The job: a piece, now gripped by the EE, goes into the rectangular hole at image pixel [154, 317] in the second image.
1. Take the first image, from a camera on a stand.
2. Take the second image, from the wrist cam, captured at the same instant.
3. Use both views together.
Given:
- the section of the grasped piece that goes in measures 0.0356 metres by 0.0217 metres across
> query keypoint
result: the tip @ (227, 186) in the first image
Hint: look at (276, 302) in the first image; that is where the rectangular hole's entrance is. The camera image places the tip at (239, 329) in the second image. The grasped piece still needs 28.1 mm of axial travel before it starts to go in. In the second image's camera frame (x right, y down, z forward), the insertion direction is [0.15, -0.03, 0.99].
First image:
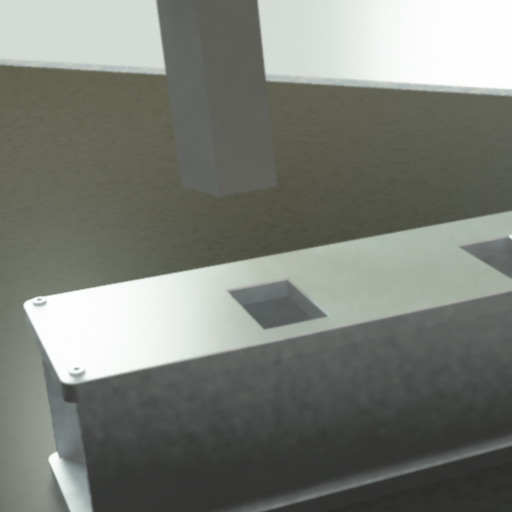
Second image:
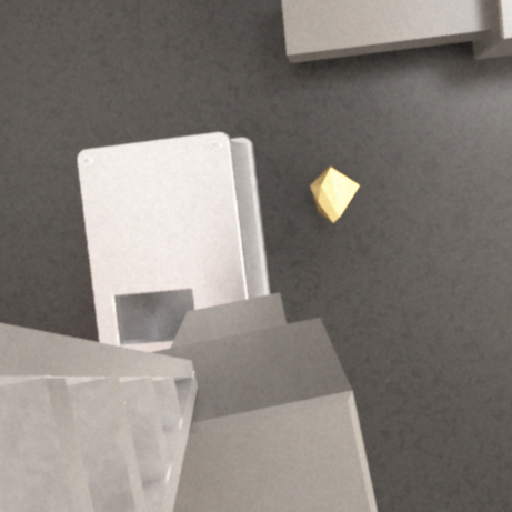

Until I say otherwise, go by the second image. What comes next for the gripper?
Swing the piece's tail end 9 degrees to the left, pivoting on its tip. Turn it 5 degrees clockwise, as seen from its tail end. Shift the piece 43 mm to the left and 5 mm toward the bottom of the picture. Then push it straight in.
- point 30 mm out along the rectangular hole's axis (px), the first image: (272, 215)
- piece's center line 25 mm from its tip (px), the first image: (218, 113)
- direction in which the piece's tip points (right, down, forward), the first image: [0.10, 0.94, 0.33]
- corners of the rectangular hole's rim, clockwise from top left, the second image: (113, 296), (191, 289), (197, 339), (119, 345)
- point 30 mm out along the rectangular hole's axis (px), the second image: (129, 339)
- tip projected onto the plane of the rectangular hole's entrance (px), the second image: (251, 310)
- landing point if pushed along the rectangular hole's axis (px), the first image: (232, 260)
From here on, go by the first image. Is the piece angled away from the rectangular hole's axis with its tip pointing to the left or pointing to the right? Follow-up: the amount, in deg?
3 degrees right
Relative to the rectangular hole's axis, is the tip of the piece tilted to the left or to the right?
right
